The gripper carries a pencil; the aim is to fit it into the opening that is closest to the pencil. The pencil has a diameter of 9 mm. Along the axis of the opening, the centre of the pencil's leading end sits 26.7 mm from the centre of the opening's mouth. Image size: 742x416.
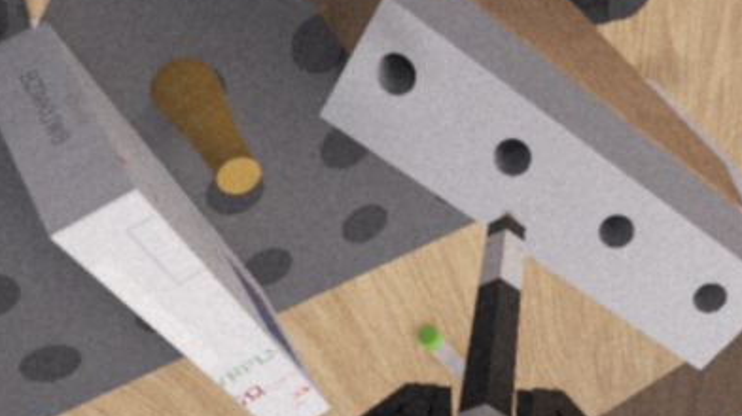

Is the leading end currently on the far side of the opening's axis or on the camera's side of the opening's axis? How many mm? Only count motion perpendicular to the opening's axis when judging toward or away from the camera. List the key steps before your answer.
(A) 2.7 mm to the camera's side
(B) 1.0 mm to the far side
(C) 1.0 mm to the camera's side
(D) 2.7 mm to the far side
Leading end at (508, 211), opening at (512, 157)
Gap along the axis ≈ 26.7 mm
Pushed straight in, it lands at (513, 168)
Its miss has a component of 10.8 px away from the camera
Scale that way ≈ 4.07 px/mm
Offset = 10.8 / 4.07 = 2.7 mm
Final answer: D
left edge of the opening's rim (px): (493, 154)
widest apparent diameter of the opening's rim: 39 px
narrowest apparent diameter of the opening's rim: 38 px
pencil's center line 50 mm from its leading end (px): (495, 329)
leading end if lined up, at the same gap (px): (507, 199)
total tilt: 0 degrees
